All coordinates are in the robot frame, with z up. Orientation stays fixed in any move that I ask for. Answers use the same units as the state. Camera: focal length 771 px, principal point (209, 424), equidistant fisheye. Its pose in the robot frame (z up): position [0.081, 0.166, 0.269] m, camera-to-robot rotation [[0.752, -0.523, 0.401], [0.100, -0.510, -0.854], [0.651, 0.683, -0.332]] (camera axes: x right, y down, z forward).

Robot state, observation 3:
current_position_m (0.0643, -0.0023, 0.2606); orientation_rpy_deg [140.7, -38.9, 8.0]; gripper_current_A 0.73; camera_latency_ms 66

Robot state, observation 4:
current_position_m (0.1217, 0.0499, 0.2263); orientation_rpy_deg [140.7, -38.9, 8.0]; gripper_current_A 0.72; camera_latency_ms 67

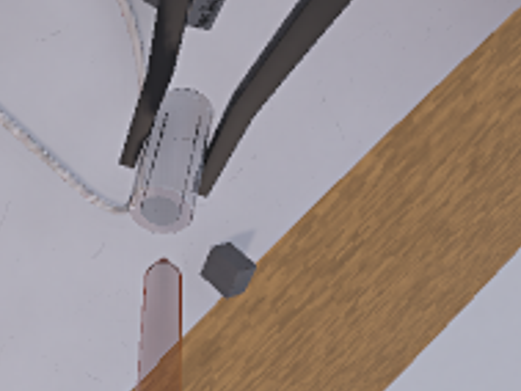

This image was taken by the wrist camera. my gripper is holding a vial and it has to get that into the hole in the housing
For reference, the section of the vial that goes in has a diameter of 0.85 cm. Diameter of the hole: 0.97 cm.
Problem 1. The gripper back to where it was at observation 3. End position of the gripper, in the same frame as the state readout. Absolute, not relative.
(0.0643, -0.0023, 0.2606)

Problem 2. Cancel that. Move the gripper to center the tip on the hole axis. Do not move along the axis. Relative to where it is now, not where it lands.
(-0.0020, 0.0056, -0.0022)
